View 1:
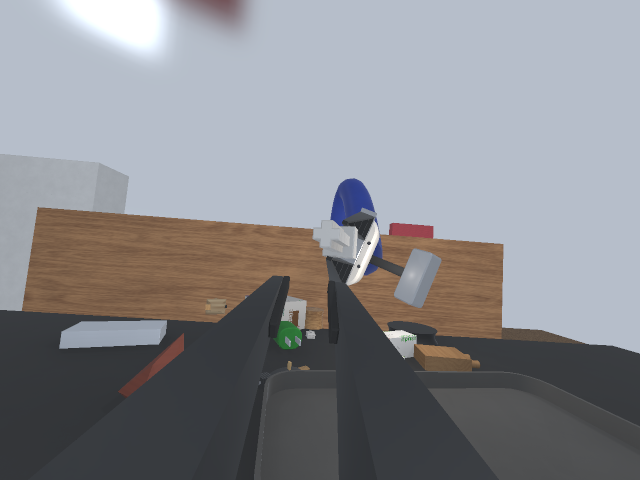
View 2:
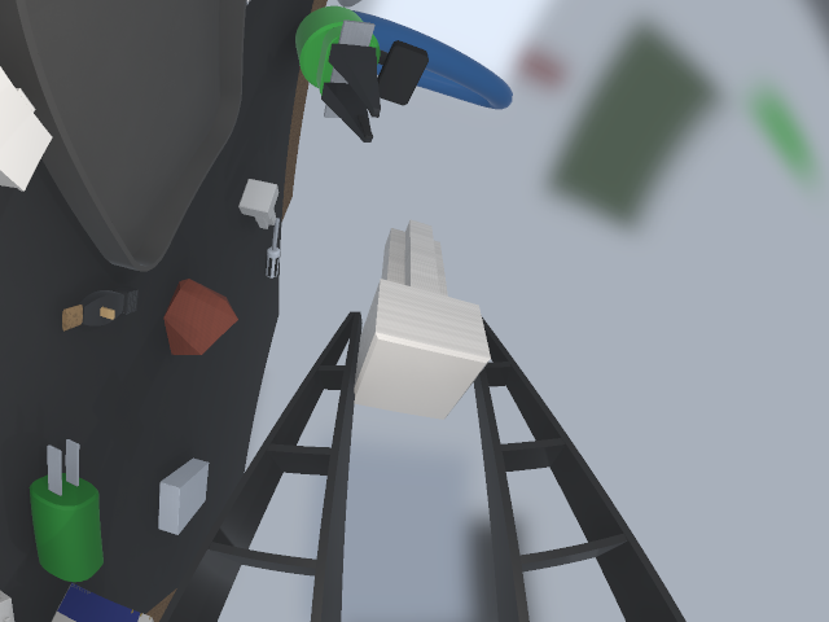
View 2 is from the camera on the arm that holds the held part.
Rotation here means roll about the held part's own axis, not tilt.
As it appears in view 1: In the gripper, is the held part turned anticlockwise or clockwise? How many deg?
anticlockwise, 20.0 deg

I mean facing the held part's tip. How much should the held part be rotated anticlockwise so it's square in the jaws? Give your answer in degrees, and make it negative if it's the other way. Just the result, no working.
-20.0

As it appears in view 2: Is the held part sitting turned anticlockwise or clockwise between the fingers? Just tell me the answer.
clockwise
